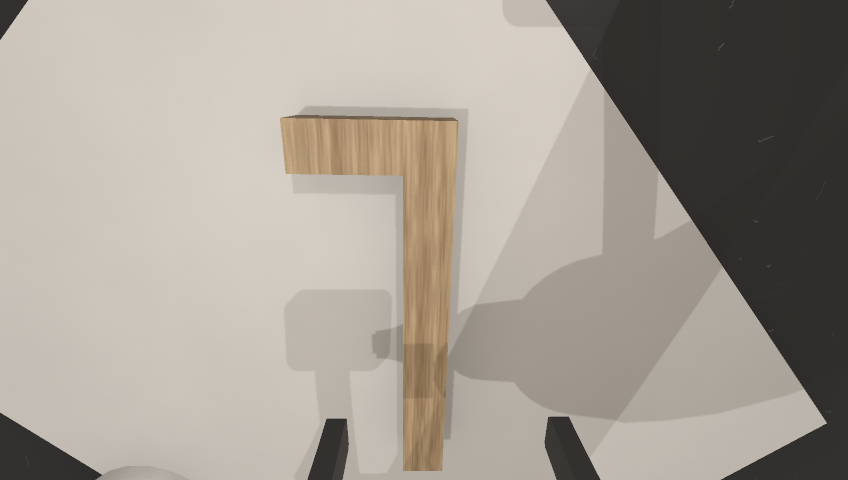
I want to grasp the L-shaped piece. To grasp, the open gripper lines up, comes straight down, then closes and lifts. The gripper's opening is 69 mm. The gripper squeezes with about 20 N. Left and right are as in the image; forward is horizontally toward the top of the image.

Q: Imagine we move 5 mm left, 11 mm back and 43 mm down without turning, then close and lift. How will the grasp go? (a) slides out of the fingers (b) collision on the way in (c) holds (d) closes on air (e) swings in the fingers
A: c

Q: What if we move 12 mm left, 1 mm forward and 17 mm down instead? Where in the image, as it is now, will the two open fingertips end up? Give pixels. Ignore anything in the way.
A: [324, 395] and [502, 393]

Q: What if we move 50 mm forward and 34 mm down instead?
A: [353, 259] and [533, 258]

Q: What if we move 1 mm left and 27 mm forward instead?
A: [339, 367] and [553, 365]
